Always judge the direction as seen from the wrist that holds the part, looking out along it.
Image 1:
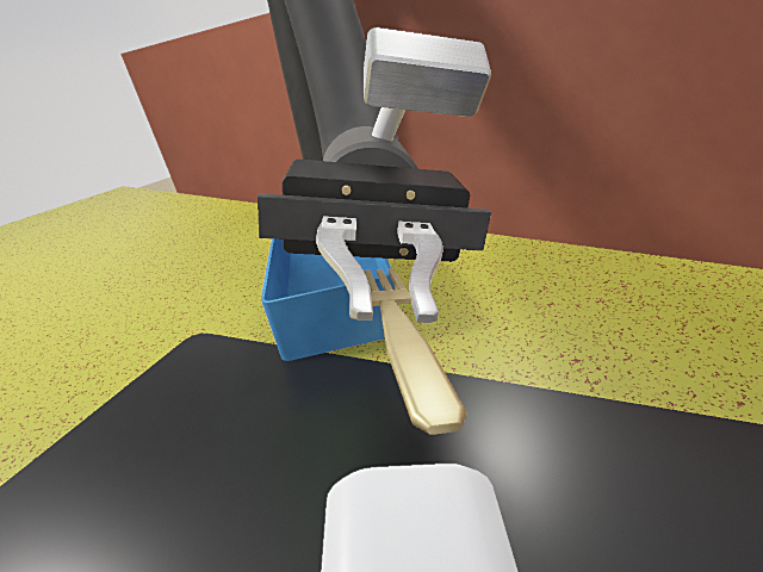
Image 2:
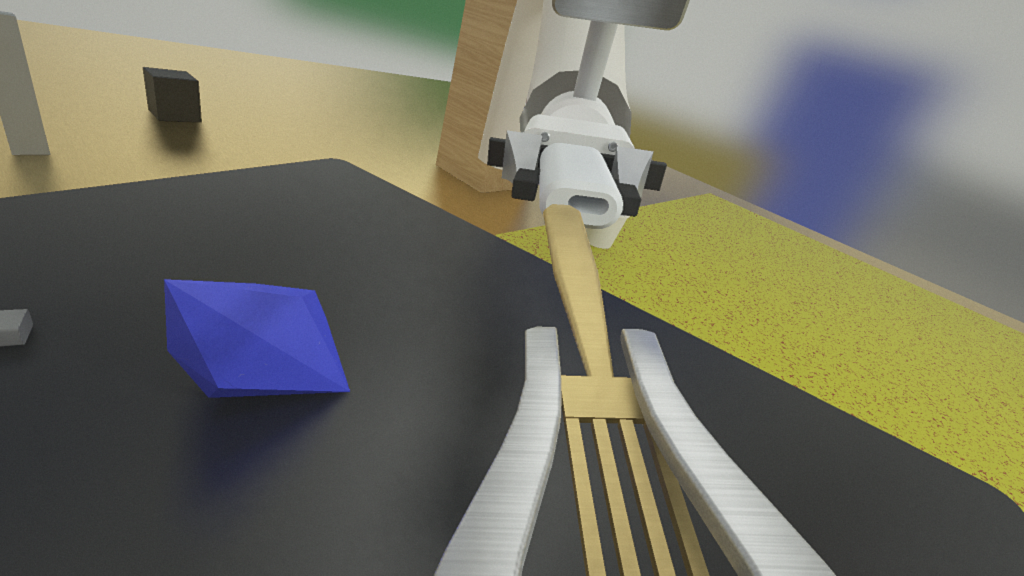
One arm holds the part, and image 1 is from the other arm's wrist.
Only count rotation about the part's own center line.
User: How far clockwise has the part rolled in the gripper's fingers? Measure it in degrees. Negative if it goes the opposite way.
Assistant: +5

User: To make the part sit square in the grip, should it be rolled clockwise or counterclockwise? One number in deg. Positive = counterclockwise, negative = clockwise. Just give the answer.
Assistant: +5
